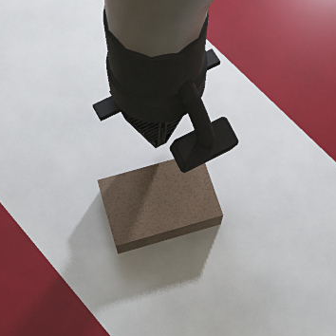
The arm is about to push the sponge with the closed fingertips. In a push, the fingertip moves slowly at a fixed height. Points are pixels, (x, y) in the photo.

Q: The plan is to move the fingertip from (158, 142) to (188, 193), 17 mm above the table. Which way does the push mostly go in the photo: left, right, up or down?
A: down

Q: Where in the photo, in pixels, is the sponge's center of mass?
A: (159, 202)

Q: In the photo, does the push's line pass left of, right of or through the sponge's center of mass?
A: Right of it

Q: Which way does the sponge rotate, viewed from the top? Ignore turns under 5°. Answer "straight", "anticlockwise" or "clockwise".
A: clockwise
